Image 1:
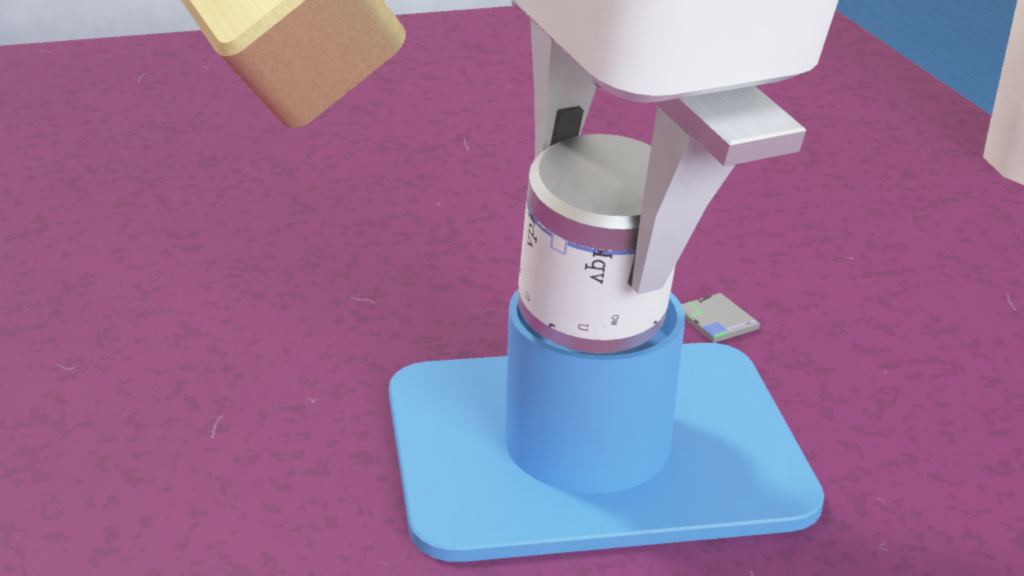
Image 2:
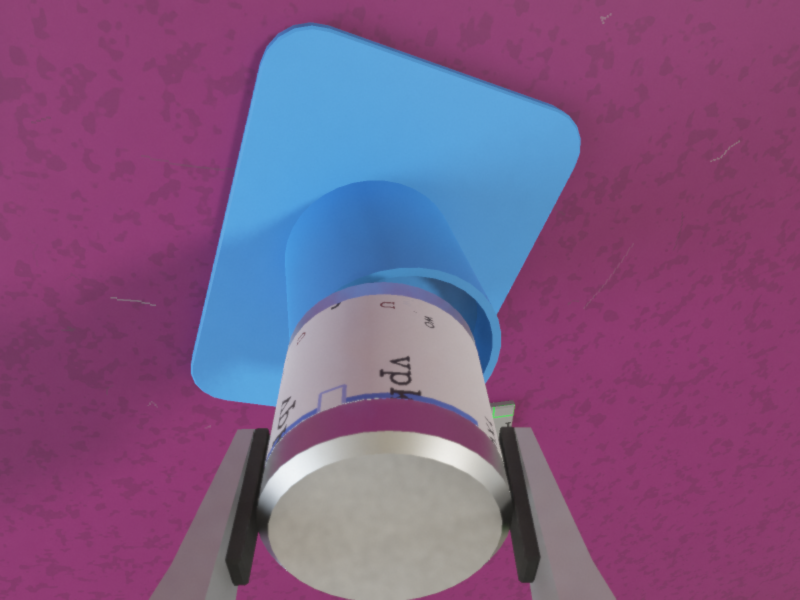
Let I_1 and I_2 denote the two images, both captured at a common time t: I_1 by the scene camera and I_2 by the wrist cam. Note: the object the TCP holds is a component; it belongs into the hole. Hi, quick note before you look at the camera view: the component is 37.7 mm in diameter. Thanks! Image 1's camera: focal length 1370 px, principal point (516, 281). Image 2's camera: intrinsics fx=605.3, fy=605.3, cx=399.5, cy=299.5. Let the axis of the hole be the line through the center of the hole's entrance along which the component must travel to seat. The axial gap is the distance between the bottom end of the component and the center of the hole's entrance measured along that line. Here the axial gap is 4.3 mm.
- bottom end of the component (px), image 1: (590, 308)
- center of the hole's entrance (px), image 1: (596, 310)
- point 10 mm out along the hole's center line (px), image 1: (599, 277)
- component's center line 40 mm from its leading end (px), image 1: (609, 179)
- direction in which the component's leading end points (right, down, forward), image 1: [-0.07, 0.77, 0.63]
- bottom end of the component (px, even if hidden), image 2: (382, 356)
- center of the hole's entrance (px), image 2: (398, 358)
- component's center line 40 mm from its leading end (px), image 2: (385, 525)
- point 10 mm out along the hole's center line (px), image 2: (407, 390)
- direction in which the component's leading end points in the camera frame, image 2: [-0.04, -0.54, 0.84]
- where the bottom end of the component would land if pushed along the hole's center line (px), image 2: (378, 343)
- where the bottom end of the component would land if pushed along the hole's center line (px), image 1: (589, 323)
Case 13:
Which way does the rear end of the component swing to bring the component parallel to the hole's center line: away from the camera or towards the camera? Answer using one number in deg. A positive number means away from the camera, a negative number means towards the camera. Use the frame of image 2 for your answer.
4
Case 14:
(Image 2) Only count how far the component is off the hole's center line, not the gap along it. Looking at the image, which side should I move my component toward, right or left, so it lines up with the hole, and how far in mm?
Right, 3.2 mm
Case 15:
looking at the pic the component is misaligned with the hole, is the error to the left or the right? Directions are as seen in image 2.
to the left
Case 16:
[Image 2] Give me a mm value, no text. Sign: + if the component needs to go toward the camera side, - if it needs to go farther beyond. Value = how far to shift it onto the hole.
-5.5
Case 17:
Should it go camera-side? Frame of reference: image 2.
No.
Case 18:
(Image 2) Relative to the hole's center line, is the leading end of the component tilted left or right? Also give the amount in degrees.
right, 8°
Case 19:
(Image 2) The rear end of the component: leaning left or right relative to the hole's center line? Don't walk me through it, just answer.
left
